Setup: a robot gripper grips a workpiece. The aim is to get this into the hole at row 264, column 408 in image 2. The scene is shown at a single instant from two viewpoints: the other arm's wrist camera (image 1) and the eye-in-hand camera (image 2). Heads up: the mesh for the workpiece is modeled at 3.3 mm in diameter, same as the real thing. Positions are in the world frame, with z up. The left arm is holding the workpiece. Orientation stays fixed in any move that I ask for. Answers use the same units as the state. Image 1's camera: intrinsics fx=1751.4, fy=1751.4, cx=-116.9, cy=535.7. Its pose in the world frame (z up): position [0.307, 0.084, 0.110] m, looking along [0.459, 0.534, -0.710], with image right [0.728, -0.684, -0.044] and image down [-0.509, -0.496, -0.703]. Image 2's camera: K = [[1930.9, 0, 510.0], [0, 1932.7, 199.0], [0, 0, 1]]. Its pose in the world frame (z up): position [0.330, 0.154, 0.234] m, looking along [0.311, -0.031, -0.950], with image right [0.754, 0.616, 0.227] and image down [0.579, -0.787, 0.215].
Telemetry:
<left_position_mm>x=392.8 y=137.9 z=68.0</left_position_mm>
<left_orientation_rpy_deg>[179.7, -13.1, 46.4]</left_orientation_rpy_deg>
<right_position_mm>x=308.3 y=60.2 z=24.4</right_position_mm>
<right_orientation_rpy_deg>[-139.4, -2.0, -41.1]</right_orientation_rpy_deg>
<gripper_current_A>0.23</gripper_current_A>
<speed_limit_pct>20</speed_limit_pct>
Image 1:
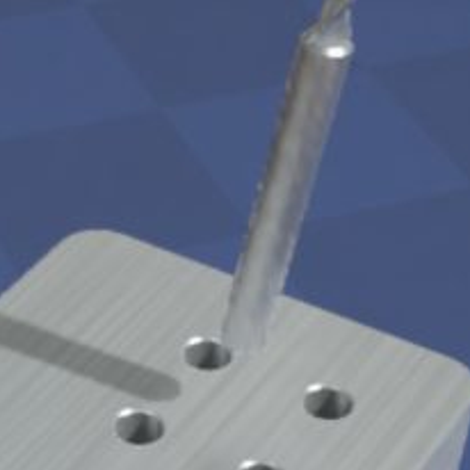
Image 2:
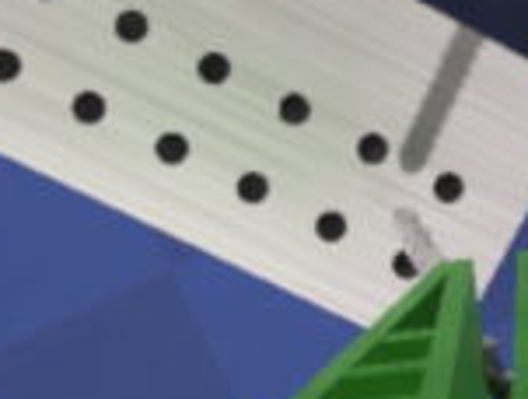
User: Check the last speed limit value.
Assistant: 20%
